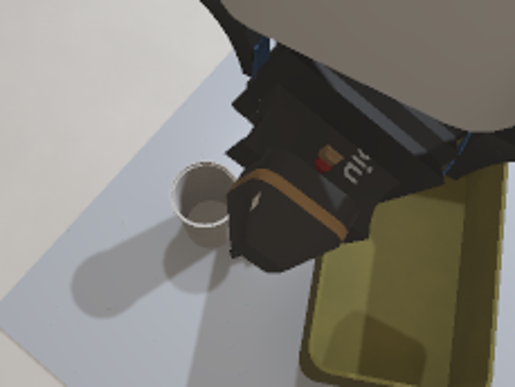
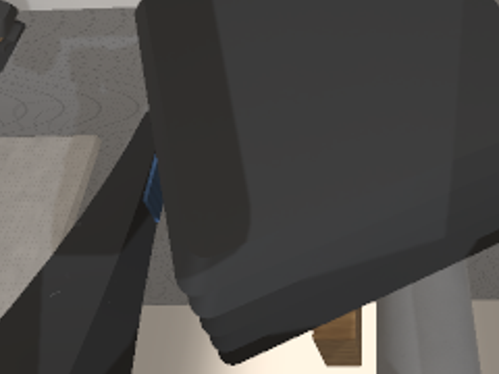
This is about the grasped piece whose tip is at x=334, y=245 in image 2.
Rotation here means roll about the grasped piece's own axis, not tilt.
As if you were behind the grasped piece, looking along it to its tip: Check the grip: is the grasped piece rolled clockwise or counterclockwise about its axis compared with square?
Counterclockwise

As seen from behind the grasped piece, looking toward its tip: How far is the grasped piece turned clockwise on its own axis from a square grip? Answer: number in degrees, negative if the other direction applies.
-22

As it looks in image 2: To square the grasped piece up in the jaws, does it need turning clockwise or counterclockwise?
Clockwise

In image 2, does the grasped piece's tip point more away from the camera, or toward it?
Away
